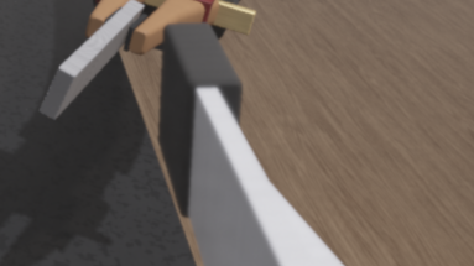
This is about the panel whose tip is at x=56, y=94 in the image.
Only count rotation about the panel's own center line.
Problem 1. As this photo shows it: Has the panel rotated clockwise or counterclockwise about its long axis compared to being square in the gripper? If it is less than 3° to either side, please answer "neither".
Clockwise
